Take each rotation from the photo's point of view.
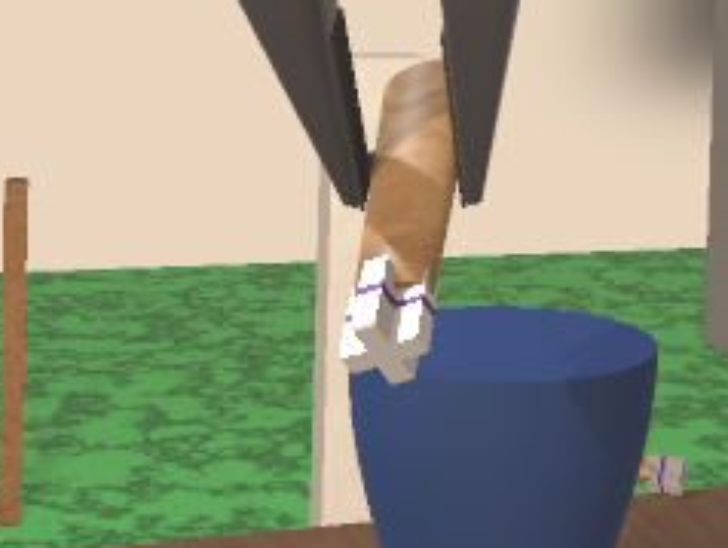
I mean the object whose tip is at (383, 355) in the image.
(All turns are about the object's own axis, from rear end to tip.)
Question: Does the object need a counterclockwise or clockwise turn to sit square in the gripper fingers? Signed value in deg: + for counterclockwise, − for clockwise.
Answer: -20
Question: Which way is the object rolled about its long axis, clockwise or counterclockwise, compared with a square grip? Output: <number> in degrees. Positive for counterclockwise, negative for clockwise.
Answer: 20
